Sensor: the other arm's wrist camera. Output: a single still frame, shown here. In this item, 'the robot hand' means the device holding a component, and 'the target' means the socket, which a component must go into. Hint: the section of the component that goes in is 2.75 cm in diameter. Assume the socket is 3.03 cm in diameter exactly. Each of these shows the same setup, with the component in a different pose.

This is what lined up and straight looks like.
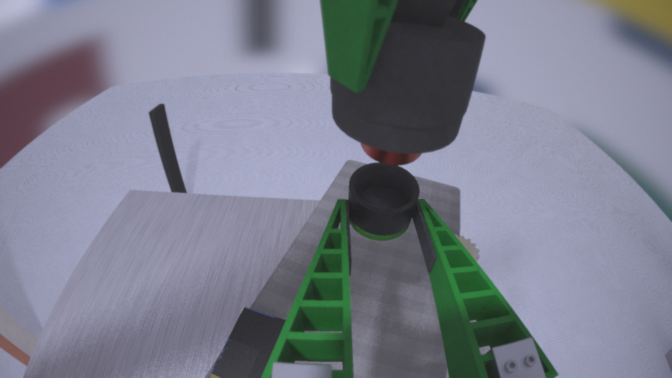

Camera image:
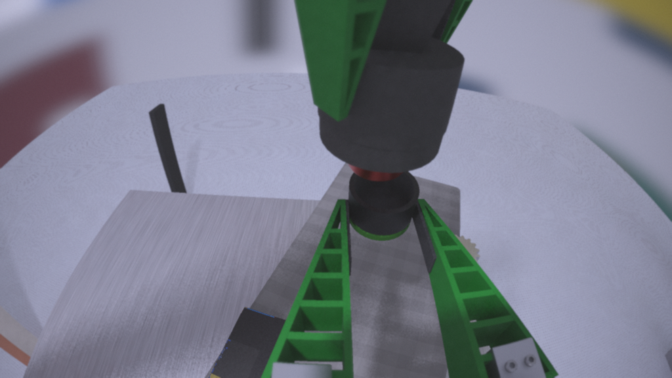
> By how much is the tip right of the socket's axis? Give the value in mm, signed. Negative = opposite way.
-5.6
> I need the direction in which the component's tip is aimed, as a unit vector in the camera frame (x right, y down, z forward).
[-0.01, 0.70, 0.71]
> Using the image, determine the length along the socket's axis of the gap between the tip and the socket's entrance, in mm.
14.4
